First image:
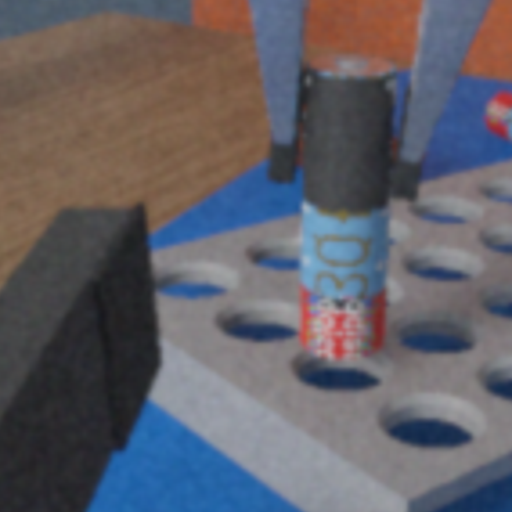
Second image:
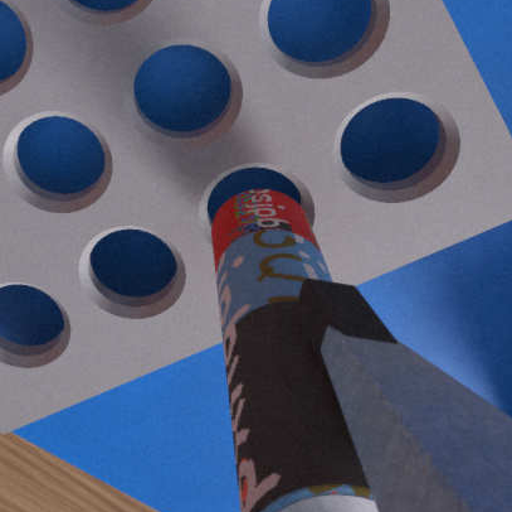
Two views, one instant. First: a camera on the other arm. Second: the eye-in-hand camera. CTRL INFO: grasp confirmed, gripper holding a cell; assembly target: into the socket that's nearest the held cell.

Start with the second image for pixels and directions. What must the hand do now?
It's lined up and straight, so push it straight in.
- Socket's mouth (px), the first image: (341, 366)
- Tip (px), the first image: (342, 340)
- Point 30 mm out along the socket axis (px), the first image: (345, 257)
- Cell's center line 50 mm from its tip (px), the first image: (348, 148)
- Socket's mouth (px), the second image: (256, 214)
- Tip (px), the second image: (260, 232)
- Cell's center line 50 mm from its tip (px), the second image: (305, 417)
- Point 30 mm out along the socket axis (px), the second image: (276, 297)
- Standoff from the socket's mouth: 7 mm
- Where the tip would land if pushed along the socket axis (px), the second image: (256, 215)
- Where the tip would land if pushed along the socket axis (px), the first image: (341, 366)
